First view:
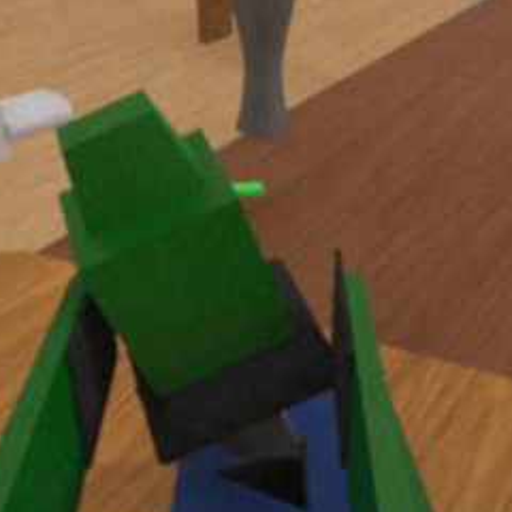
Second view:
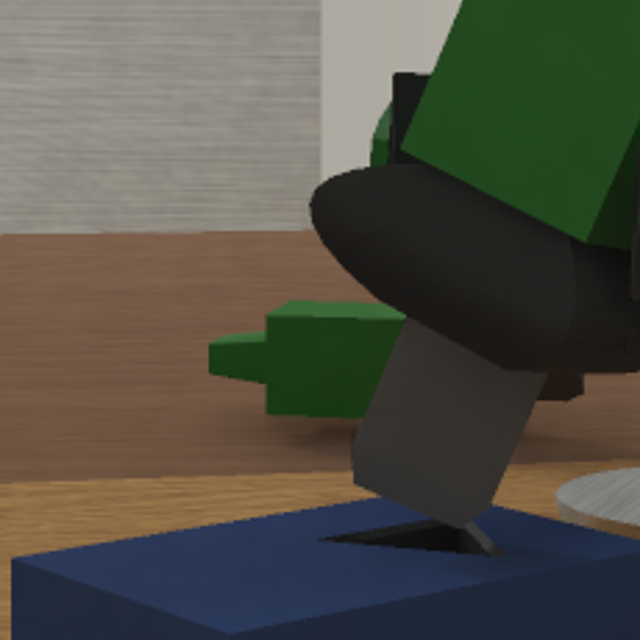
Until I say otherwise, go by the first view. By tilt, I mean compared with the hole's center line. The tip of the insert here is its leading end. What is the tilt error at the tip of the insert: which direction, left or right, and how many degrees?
Right, 17.1°
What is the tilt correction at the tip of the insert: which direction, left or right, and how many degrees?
Left, 17.1°
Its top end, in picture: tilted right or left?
left
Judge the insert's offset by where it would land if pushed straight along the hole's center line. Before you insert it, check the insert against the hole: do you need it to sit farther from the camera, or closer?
Closer
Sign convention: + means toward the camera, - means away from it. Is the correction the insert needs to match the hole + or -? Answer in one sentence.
The correction is +.
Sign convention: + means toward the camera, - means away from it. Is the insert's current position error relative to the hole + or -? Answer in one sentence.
The error is -.
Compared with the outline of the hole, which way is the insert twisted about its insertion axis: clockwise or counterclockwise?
It's twisted counterclockwise.
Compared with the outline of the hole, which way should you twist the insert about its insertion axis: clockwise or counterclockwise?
Twist it clockwise.
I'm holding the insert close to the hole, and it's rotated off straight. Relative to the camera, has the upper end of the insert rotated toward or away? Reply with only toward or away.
toward
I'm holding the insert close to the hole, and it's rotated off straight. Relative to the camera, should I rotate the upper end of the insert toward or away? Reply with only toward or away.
away
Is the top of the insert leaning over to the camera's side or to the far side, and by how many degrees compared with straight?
To the camera's side, 15.1 degrees.
